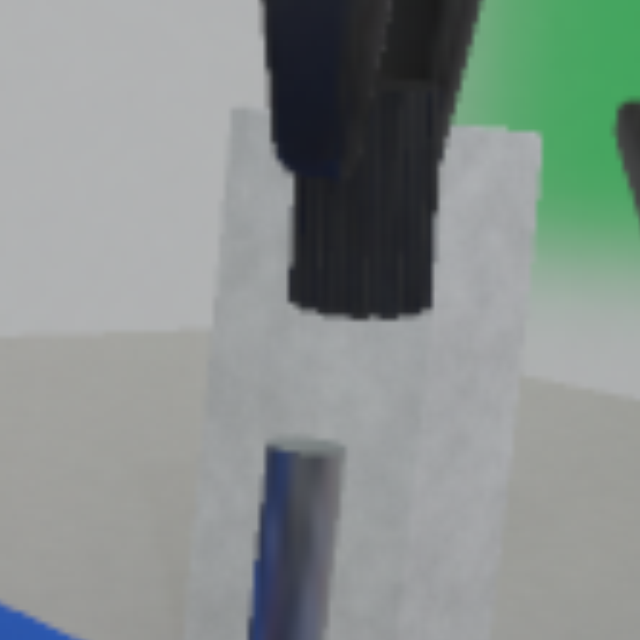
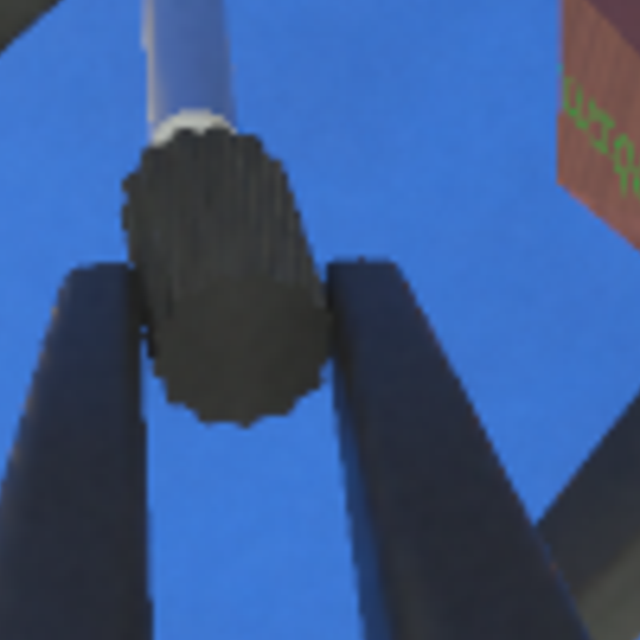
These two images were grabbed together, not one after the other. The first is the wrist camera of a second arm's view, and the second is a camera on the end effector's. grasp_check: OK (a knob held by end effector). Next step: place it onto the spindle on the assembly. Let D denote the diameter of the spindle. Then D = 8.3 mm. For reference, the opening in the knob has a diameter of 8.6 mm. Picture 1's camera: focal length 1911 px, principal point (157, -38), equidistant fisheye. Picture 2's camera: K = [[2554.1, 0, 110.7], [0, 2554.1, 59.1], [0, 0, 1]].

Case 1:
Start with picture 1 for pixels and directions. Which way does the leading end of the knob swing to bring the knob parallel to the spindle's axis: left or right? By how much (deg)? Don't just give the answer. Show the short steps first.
Leading end at (359, 304)
10 mm back along its center line: (364, 208)
If it were straight, that would be at (368, 207)
The difference has a component of 3.7 px left
At about 9.85 px/mm, that's 3.7 / 9.85 = 0.4 mm
Its tail end leans asin(0.4 / 10) = 2° that way, so its leading end points right
Answer: left, 2 deg
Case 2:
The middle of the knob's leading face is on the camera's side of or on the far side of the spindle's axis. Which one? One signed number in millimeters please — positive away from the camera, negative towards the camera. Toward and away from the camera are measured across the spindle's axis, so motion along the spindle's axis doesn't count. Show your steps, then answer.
Picture 1: leading end at (359, 304), spindle at (306, 445)
Picture 2: leading end at (204, 198), spindle at (195, 150)
Let g be the gap along the axis, d the offset away from picture 1's camera, and s the offset to the right in picture 1
s ≈ 4.0 mm
In picture 1 it looks 15.0 mm out along the axis: 0.98 g + 0.2 d = 15.0
In picture 2 it looks 0.5 mm across the axis (right is positive): -0.93 d - 0.37 s = 0.5
Solving: g = 15.7 mm, d = -2.1 mm
Answer: -2.1
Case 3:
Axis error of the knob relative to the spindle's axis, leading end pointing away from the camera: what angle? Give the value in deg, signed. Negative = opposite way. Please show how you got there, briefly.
If it were straight, the knob would be seen about 83° from end-on
It's seen about 78° from end-on
Its tail end leans 83 - 78 = 5° towards the camera, so its leading end points away from the camera
Answer: 5
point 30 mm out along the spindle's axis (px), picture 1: (333, 162)
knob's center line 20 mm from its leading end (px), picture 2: (238, 330)
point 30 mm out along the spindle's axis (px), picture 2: (209, 338)
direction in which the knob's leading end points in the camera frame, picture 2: [-0.10, -0.47, 0.88]
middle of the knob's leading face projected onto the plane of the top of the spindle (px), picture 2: (197, 107)
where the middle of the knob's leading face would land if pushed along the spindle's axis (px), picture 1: (344, 452)
